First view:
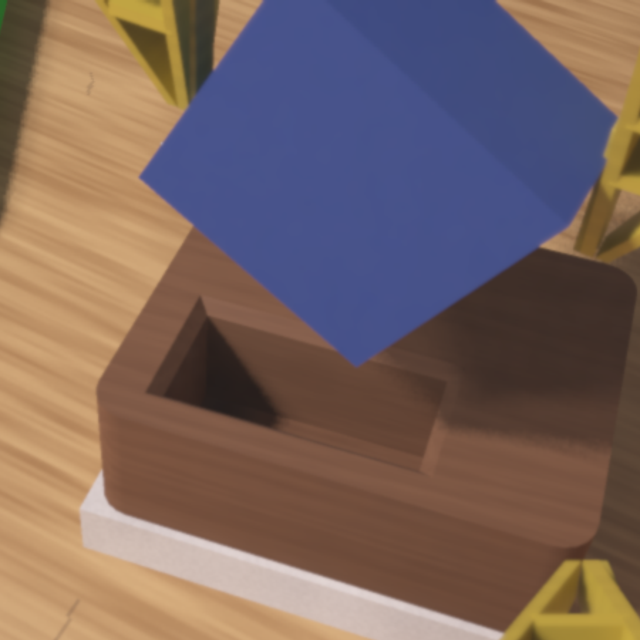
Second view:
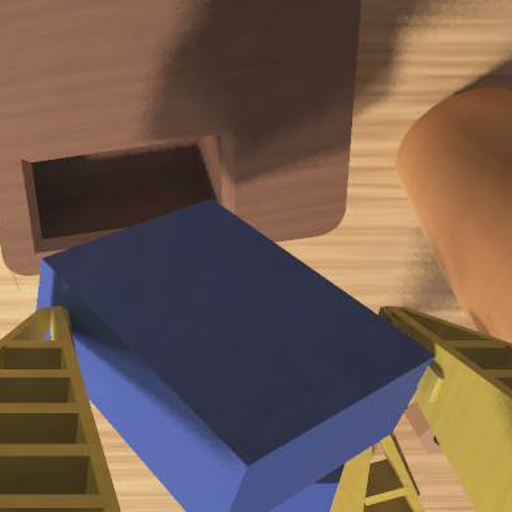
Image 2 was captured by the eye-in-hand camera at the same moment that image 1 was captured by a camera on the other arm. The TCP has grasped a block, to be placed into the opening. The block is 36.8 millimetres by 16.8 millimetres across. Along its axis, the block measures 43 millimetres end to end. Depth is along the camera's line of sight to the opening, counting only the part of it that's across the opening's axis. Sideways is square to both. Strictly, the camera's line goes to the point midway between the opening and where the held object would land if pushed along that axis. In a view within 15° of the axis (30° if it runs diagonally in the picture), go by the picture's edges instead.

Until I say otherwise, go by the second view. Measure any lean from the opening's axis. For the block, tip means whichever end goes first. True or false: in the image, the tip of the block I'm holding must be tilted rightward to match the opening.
True

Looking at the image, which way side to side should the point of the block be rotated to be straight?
Right

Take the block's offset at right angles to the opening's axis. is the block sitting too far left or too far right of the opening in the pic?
too far left

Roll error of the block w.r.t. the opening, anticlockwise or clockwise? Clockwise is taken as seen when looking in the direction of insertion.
clockwise

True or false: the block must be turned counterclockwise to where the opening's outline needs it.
True

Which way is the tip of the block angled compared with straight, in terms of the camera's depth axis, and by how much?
Toward the camera, 20.5°

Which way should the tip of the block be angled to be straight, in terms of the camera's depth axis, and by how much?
Away from the camera, 20.5°
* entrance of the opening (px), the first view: (308, 379)
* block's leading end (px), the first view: (281, 232)
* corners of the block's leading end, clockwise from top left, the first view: (208, 100), (412, 282), (356, 367), (137, 177)
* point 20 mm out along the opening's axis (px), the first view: (321, 277)
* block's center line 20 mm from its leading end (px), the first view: (356, 159)
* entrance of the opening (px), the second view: (130, 193)
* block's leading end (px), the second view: (124, 264)
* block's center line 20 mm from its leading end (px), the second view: (207, 338)
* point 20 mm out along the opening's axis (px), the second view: (151, 242)
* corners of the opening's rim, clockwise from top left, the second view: (32, 166), (224, 138), (225, 218), (43, 244)
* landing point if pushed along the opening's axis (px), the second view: (101, 197)
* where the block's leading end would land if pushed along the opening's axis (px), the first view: (270, 369)
